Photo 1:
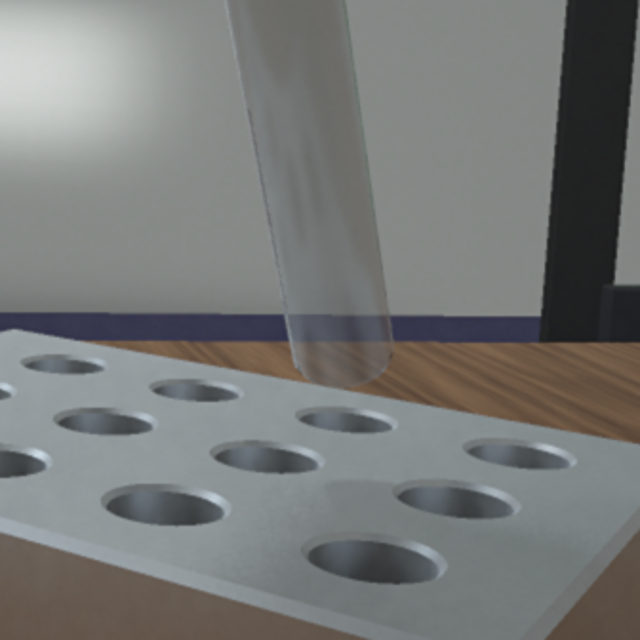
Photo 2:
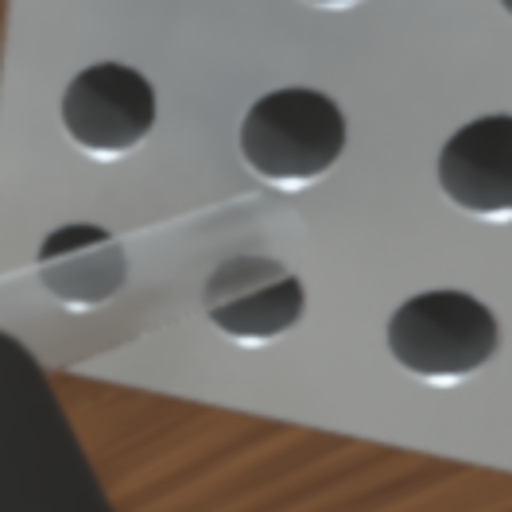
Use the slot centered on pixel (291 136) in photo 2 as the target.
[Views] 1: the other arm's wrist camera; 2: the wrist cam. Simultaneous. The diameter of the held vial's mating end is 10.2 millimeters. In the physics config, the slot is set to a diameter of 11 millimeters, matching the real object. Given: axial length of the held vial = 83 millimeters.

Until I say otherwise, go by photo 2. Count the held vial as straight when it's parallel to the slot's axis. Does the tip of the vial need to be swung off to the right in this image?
No.

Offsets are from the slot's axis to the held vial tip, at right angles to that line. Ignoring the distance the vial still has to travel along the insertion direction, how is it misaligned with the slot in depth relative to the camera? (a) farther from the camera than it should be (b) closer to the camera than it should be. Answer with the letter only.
a

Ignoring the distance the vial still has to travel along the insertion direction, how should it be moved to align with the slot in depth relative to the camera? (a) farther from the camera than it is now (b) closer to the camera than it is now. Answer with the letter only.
b
